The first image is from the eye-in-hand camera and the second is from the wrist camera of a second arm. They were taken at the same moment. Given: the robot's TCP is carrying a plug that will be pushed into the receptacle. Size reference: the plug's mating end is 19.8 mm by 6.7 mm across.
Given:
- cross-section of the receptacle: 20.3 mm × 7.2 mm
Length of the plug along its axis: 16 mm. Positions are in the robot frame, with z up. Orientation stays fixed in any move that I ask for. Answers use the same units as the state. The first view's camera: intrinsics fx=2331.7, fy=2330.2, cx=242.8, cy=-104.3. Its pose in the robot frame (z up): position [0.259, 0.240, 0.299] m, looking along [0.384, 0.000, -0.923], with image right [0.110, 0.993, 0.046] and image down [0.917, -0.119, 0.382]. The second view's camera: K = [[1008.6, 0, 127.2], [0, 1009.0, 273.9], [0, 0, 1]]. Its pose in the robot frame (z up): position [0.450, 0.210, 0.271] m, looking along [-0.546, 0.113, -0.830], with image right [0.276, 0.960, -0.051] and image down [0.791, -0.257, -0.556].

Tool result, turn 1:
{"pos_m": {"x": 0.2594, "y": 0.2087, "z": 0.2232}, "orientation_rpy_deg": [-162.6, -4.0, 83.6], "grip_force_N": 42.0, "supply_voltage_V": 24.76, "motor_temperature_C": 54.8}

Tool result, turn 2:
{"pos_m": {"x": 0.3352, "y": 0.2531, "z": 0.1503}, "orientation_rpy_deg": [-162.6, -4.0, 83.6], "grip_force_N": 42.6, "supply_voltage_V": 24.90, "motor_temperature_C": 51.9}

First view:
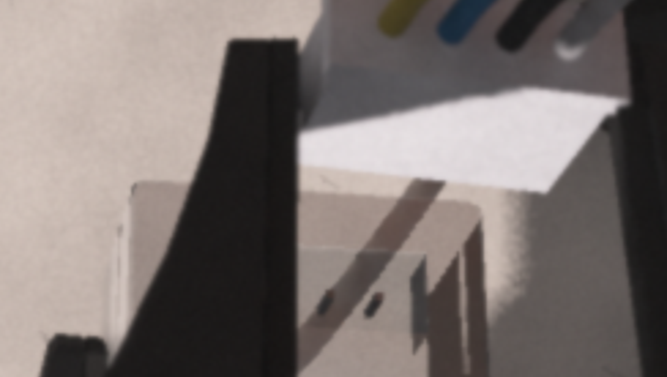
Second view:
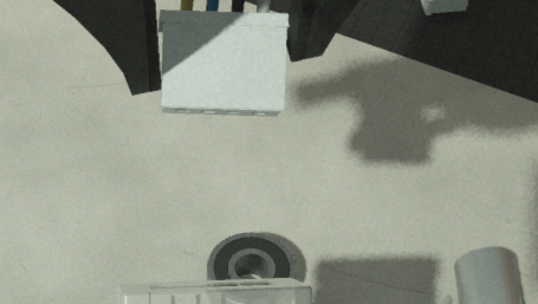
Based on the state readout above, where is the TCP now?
{"x": 0.3352, "y": 0.2531, "z": 0.1503}
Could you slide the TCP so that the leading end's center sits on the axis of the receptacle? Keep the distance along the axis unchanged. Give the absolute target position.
{"x": 0.3355, "y": 0.2504, "z": 0.1516}
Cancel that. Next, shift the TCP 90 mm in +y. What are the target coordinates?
{"x": 0.3352, "y": 0.3431, "z": 0.1503}
